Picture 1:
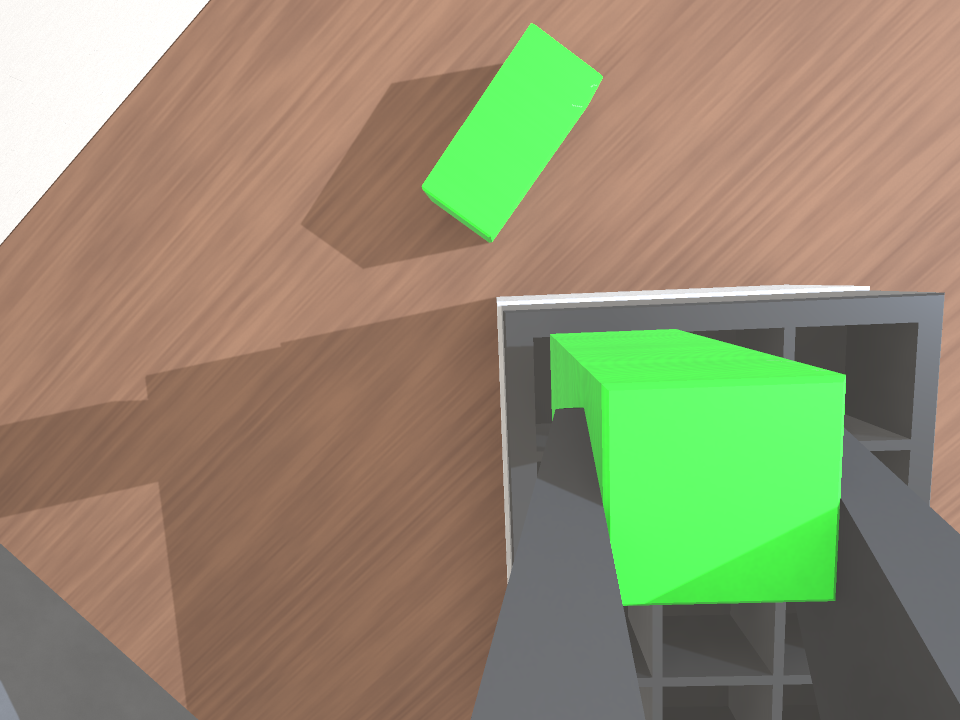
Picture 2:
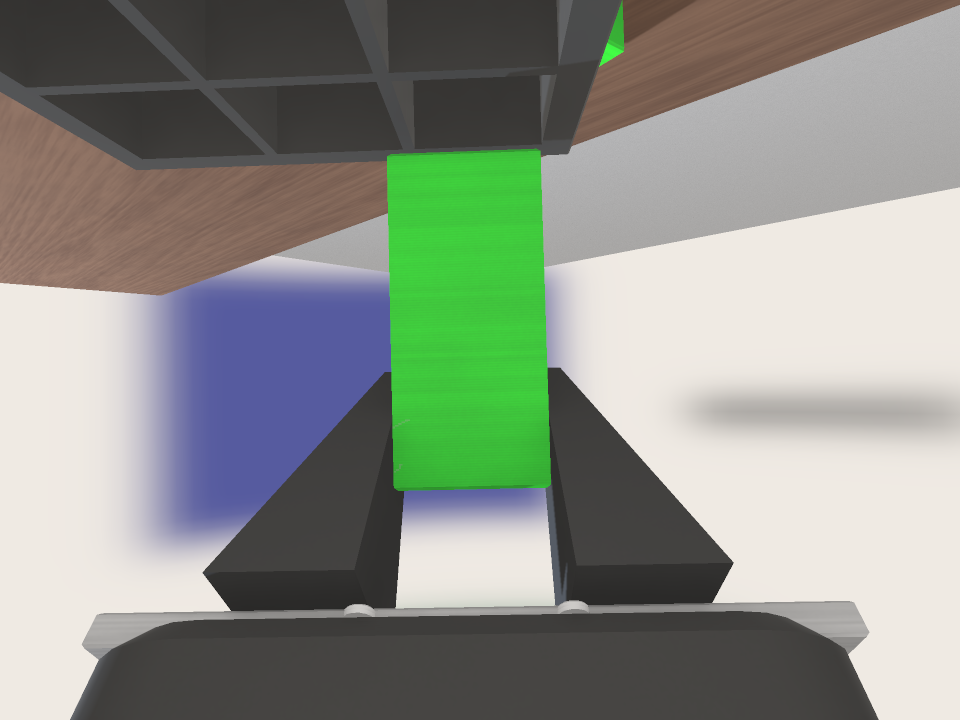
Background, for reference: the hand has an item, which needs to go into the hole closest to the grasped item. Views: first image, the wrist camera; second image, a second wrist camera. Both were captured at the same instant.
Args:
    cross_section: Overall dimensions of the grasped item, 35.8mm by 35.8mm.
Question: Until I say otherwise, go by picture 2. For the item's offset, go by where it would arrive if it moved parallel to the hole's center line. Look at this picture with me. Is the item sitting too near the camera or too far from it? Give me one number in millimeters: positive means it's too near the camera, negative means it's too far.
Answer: -3.4 mm

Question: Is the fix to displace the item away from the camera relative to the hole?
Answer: No

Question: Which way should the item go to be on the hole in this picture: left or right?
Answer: right
